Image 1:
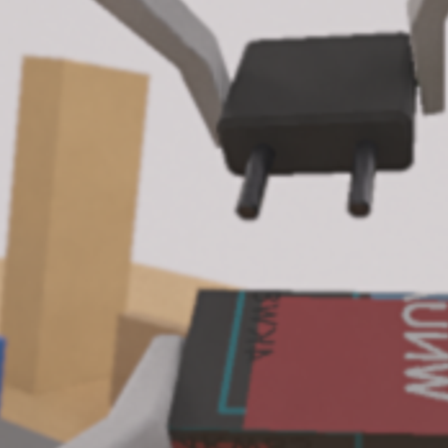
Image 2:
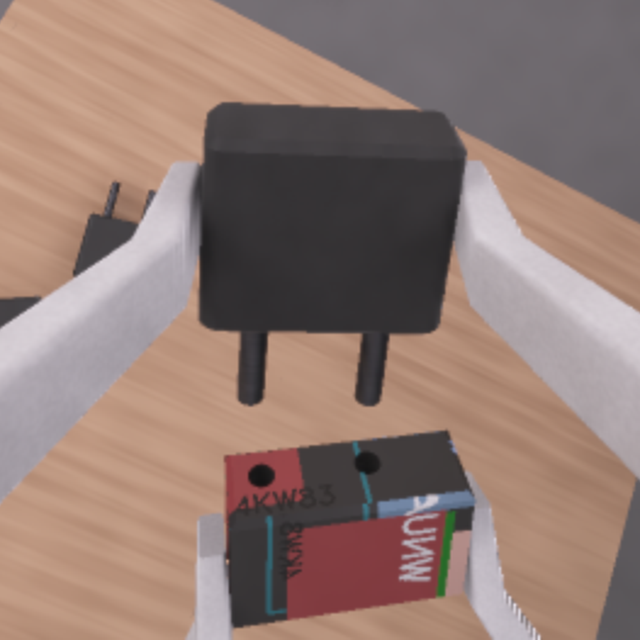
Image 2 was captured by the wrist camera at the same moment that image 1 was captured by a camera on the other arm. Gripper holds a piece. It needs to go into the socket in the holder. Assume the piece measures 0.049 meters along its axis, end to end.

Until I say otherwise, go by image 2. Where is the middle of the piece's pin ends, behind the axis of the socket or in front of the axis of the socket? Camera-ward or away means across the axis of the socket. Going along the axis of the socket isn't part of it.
in front
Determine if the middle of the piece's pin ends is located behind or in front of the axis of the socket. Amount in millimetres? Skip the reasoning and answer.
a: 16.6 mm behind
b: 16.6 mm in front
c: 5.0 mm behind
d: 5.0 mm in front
d
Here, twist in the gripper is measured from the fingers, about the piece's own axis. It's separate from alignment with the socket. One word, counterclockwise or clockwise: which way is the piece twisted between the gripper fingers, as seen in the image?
counterclockwise
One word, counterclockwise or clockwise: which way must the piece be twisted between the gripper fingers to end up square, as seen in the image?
clockwise
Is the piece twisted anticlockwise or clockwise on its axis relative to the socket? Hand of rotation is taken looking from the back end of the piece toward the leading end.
clockwise
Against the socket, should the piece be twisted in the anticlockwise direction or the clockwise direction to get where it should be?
anticlockwise
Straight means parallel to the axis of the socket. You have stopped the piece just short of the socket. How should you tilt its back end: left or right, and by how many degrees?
Left, 3°
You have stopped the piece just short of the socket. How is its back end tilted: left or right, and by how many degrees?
Right, 3°
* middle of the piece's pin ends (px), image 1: [302, 212]
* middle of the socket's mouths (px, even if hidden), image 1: [308, 326]
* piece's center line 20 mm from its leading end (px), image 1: [315, 142]
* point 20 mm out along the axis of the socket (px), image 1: [316, 238]
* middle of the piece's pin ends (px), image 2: [309, 398]
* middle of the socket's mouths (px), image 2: [315, 469]
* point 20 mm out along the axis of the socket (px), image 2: [318, 381]
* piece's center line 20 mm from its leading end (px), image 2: [318, 296]
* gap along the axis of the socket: 21.2 mm
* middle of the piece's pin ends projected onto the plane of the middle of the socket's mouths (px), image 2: [306, 493]
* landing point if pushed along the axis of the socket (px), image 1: [291, 305]
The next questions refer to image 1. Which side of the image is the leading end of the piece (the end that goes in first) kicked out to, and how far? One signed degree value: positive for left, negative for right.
3°
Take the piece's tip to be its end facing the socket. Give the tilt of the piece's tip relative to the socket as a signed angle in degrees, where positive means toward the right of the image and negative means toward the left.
-3°
